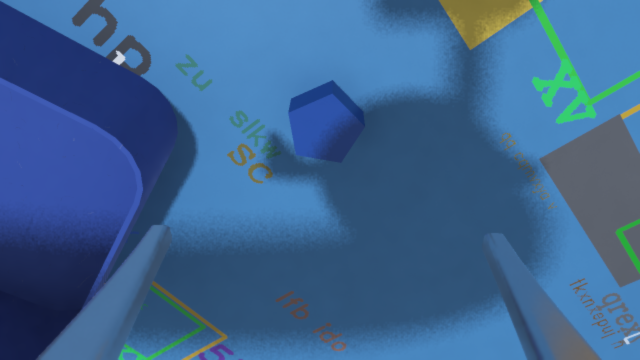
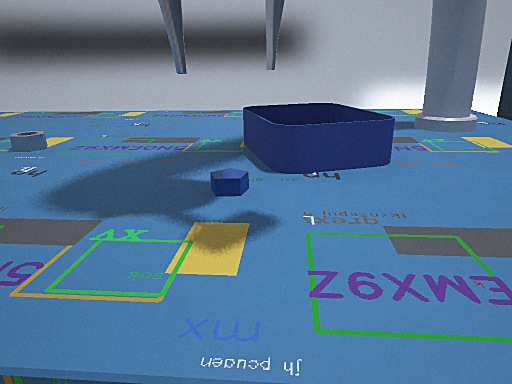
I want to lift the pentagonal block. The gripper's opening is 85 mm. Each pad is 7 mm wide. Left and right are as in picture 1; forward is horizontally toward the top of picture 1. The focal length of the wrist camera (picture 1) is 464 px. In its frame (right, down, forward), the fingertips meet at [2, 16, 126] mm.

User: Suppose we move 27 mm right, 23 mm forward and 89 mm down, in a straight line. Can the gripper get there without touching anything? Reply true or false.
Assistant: true

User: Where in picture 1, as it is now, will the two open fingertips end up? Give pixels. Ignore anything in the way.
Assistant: [292, 49] and [502, 53]

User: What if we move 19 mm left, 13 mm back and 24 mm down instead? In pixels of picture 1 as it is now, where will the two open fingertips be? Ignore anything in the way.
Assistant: [141, 216] and [397, 222]
